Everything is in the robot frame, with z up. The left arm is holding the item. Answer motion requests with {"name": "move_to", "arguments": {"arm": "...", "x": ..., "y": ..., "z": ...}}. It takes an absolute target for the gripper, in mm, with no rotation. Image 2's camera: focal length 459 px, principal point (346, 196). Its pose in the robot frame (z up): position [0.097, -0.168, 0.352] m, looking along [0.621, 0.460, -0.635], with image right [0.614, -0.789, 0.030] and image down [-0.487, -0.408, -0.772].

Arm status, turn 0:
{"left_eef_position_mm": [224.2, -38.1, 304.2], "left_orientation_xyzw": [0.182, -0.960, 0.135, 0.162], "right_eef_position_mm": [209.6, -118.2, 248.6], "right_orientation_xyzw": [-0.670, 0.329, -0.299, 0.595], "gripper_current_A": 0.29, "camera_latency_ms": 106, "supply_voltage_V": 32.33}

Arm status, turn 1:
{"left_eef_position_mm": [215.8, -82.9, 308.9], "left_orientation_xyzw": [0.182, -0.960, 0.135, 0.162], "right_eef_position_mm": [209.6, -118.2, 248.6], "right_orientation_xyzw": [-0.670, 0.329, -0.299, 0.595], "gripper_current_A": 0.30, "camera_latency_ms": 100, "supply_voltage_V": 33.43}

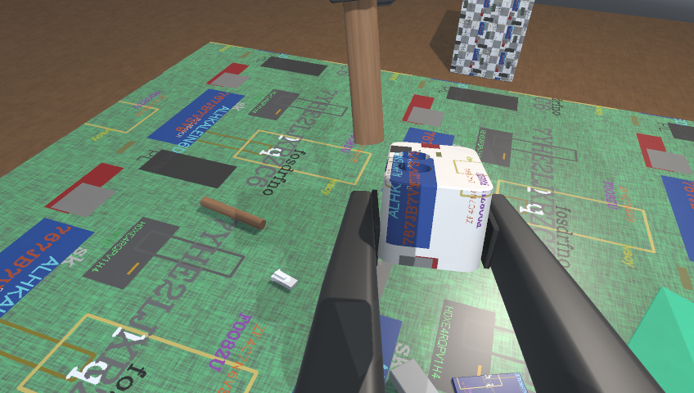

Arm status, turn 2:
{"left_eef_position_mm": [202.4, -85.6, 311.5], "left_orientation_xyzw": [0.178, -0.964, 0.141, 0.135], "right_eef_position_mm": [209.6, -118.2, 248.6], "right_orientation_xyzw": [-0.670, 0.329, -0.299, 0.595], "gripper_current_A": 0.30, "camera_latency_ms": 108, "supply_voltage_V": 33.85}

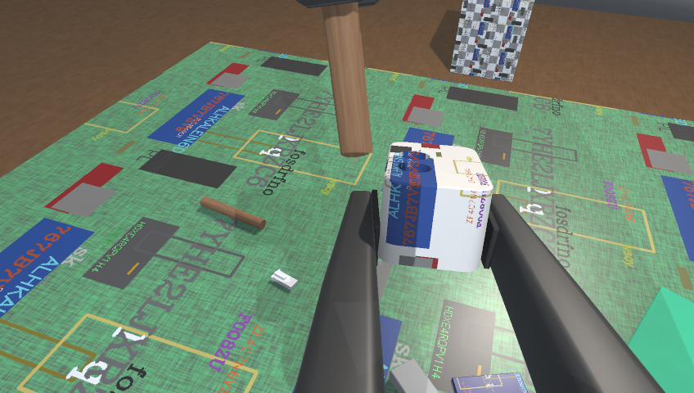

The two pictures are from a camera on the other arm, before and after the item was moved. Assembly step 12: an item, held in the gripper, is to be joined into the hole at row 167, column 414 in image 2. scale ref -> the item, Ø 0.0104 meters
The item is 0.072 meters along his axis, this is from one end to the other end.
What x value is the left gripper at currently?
202.4

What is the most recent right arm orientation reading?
[-0.670, 0.329, -0.299, 0.595]

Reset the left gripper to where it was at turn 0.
{"name": "move_to", "arguments": {"arm": "left", "x": 224.2, "y": -38.1, "z": 304.2}}

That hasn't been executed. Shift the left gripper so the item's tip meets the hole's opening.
{"name": "move_to", "arguments": {"arm": "left", "x": 207.2, "y": -104.5, "z": 311.5}}

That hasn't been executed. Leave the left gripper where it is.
{"name": "move_to", "arguments": {"arm": "left", "x": 202.4, "y": -85.6, "z": 311.5}}
